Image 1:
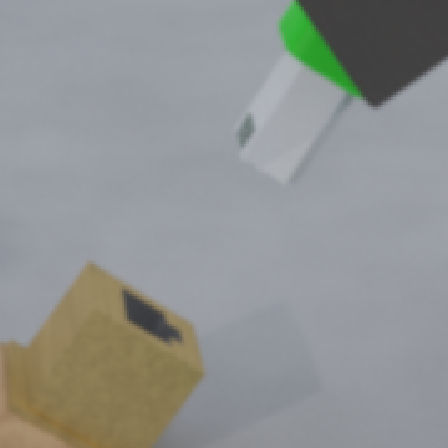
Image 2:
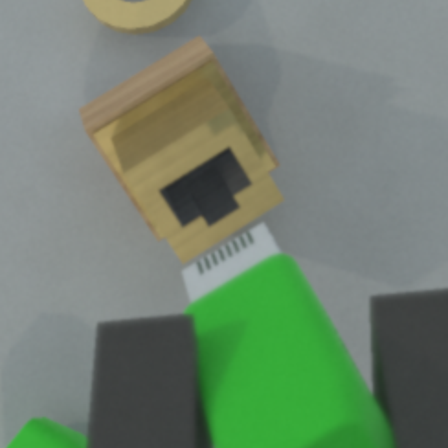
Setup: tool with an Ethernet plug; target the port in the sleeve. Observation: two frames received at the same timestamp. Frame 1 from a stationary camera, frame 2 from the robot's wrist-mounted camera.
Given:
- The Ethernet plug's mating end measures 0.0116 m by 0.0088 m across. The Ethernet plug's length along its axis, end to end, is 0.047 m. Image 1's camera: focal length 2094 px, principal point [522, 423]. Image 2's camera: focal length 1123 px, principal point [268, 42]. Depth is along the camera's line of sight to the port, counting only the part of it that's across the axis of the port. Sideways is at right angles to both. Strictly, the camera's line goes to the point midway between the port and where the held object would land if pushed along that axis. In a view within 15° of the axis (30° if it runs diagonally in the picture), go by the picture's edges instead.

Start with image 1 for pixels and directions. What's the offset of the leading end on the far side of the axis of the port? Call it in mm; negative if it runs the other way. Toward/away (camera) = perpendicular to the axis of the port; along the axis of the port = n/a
-1.5
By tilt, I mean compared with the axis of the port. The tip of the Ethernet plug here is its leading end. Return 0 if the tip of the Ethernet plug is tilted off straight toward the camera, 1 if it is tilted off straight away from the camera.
1
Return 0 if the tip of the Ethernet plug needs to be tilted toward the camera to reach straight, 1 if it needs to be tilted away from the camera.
0
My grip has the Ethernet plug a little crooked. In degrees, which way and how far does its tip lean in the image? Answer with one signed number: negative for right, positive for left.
-2°
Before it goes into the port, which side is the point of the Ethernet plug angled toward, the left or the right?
It's angled toward the right.
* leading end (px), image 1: [258, 158]
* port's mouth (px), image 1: [146, 316]
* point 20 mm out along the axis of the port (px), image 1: [231, 198]
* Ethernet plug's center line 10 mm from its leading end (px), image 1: [299, 95]
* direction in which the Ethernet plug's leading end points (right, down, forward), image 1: [-0.57, 0.78, 0.26]
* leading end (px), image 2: [235, 266]
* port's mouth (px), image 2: [205, 187]
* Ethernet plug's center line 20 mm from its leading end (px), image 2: [266, 343]
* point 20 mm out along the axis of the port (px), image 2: [235, 242]
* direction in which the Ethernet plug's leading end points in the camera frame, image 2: [-0.19, -0.22, 0.96]
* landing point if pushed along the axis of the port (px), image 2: [195, 188]
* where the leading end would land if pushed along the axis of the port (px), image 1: [142, 317]
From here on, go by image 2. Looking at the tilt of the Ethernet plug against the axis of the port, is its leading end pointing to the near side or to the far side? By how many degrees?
3° to the far side
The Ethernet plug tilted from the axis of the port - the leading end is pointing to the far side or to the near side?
far side
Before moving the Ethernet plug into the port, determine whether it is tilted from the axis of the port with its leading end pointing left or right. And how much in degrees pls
2° right
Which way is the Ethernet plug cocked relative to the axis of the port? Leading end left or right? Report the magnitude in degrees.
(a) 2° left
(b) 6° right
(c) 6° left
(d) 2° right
d
